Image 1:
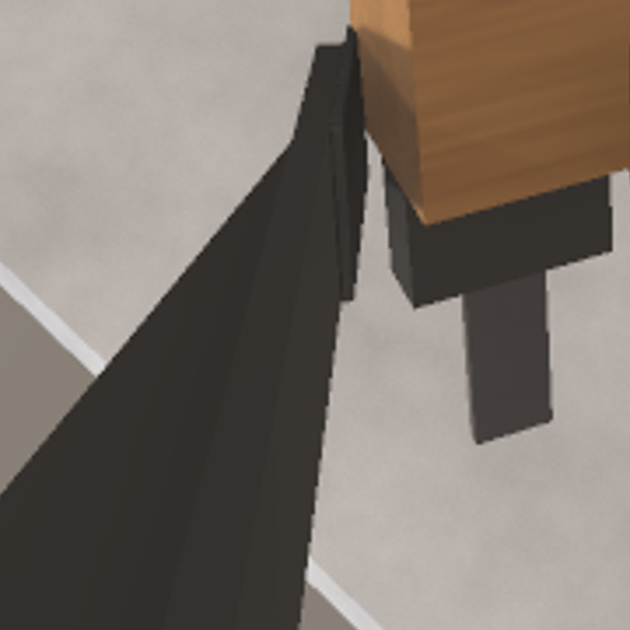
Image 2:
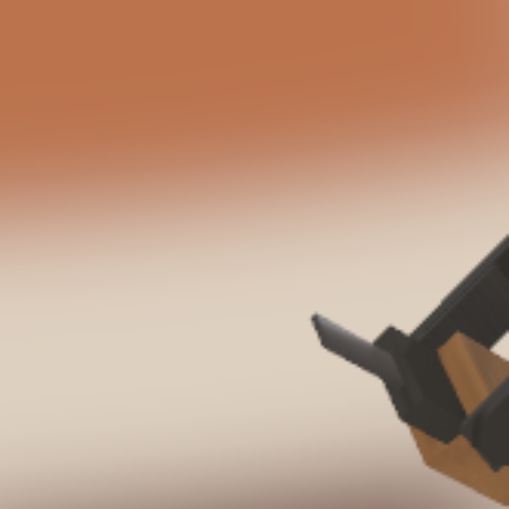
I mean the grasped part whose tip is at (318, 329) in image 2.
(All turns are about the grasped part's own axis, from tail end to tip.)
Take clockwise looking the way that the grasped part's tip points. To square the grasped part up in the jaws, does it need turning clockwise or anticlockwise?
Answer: Clockwise
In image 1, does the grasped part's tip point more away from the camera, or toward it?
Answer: Away
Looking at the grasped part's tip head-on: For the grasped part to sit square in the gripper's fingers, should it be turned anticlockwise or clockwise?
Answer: Anticlockwise
